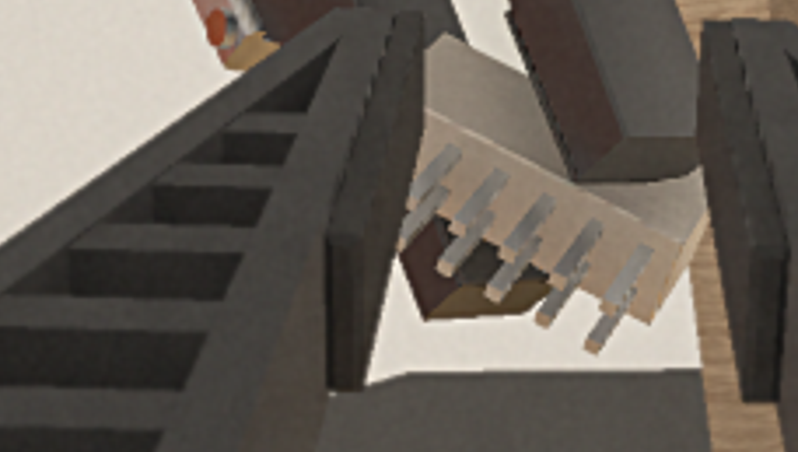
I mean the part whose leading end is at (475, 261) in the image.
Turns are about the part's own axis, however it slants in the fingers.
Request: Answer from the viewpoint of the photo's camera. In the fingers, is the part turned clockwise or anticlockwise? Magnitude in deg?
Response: anticlockwise, 21°
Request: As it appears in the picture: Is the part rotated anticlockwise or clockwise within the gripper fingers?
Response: anticlockwise
